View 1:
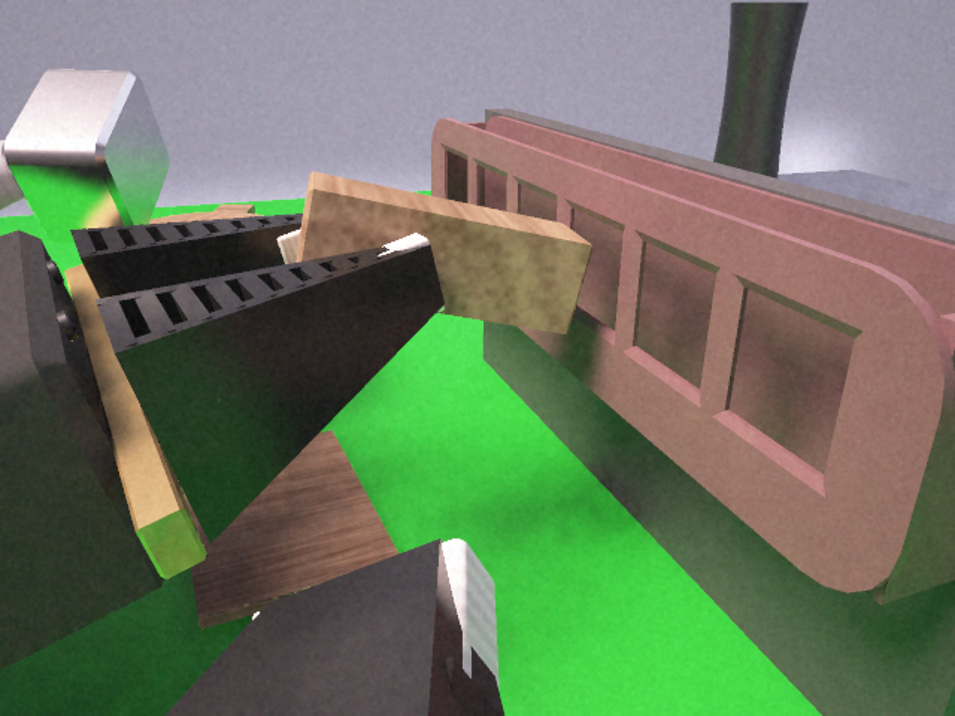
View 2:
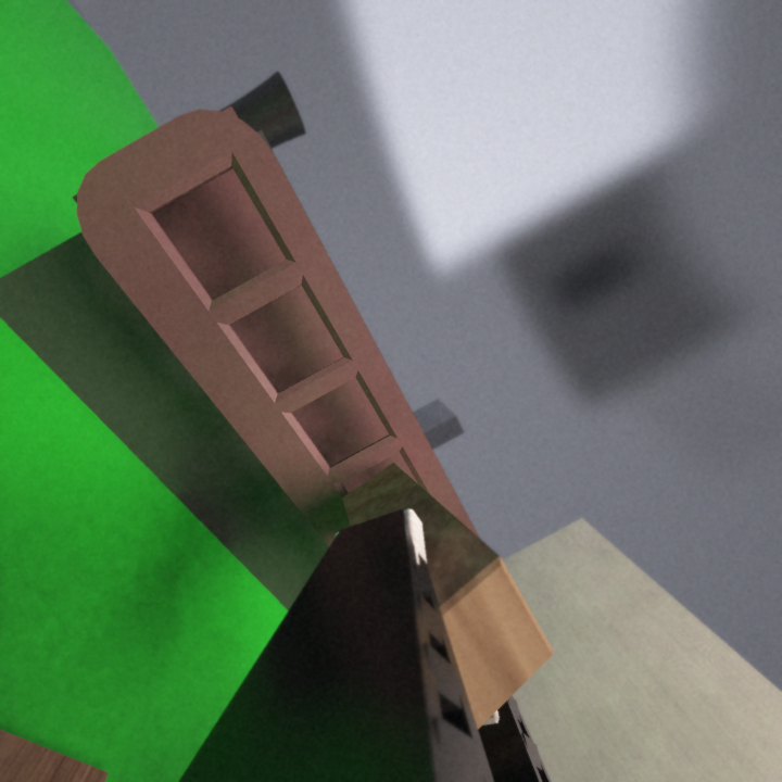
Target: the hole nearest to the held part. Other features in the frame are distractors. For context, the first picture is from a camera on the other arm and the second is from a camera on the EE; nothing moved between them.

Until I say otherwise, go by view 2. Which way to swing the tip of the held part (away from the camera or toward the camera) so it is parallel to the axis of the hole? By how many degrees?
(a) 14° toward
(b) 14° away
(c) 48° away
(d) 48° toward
a
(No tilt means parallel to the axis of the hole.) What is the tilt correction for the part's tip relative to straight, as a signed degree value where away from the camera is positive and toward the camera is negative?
-14°
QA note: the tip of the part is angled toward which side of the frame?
Left
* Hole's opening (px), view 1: (588, 269)
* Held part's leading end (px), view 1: (567, 277)
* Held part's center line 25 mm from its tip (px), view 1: (464, 258)
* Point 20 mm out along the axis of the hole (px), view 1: (510, 279)
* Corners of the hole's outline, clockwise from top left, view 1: (567, 208), (619, 232), (610, 335), (562, 301)
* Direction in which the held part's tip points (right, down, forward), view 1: [0.95, 0.15, 0.27]
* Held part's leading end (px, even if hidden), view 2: (383, 503)
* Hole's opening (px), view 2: (385, 493)
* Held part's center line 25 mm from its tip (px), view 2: (405, 538)
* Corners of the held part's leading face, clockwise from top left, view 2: (344, 497), (392, 464), (418, 508), (373, 541)
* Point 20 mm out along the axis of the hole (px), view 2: (394, 533)
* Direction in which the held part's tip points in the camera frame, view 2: [-0.27, -0.03, 0.96]
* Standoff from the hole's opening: 5 mm
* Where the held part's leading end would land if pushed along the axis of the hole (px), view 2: (381, 494)
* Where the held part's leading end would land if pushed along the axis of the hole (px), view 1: (586, 275)
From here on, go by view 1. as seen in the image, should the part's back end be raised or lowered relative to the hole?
it should be lowered.
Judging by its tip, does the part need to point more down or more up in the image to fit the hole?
up
